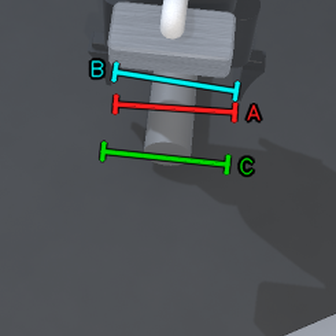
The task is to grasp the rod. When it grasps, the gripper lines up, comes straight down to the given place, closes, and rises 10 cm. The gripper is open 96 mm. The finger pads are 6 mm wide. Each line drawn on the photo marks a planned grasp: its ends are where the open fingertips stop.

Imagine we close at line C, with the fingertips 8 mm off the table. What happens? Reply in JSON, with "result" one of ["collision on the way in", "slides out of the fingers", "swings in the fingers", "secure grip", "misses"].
{"result": "secure grip"}
